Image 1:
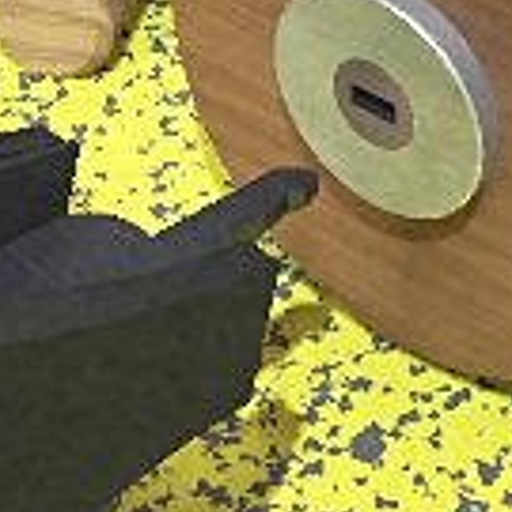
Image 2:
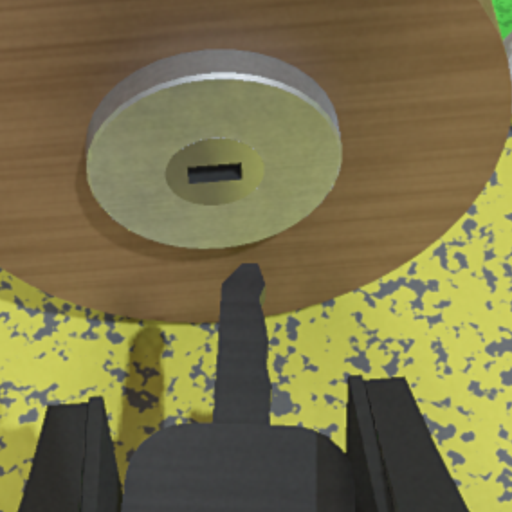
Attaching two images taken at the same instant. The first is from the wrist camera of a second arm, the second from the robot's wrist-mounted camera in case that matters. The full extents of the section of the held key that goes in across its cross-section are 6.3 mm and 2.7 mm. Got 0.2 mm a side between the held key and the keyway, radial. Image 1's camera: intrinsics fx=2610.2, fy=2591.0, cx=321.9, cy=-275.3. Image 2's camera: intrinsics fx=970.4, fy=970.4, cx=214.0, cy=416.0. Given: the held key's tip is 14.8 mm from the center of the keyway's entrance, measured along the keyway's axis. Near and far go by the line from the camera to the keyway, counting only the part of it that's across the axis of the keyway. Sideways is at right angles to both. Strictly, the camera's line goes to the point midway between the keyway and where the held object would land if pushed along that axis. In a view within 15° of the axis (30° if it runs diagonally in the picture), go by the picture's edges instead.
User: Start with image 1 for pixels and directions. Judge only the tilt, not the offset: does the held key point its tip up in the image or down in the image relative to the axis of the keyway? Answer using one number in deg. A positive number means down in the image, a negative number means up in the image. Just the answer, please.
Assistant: 8
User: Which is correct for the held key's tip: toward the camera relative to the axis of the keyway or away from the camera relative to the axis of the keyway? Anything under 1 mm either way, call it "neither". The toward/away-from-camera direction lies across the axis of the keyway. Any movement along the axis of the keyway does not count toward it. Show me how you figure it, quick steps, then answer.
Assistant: Image 1: tip at (313, 180), keyway at (373, 104)
Image 2: tip at (250, 270), keyway at (214, 173)
Let g be the gap along the axis, d the offset away from image 1's camera, and s the offset downward in image 1
s ≈ 2.6 mm
In image 1 it looks 10.7 mm out along the axis: 0.79 g + 0.61 d = 10.7
In image 2 it looks 3.1 mm across the axis (right is positive): -0.62 d + 0.78 s = 3.1
Solving: g = 14.9 mm, d = -1.7 mm
Answer: toward
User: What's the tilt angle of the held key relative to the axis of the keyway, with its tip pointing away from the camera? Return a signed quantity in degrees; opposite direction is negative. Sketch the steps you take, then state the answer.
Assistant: If it were straight, the held key would be seen about 54° from end-on
It's seen about 56° from end-on
Its back end leans 56 - 54 = 2° away from the camera, so its tip points toward the camera
Answer: -2
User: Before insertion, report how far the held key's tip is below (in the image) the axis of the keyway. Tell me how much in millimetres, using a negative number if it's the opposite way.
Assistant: 2.6
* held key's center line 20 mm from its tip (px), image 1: (178, 254)
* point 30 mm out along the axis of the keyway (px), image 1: (202, 236)
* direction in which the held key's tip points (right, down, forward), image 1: [0.73, -0.30, 0.62]
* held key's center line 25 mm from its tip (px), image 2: (240, 461)
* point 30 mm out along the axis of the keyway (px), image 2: (232, 386)
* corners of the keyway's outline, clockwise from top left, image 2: (186, 166), (241, 162), (242, 179), (188, 183)
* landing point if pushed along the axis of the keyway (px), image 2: (240, 172)
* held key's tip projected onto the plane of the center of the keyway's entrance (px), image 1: (394, 116)
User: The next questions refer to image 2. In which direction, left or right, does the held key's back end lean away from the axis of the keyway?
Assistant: left
